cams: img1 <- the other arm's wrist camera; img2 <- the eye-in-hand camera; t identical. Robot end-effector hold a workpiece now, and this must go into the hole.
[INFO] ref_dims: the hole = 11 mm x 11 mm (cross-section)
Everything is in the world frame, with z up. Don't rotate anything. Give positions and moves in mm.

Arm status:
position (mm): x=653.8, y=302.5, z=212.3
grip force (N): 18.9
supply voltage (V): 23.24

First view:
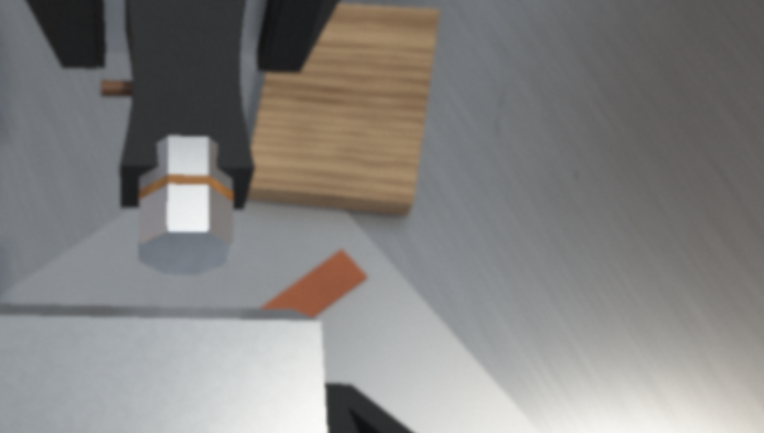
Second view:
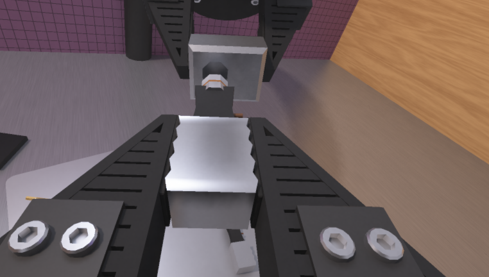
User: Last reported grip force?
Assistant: 18.9 N
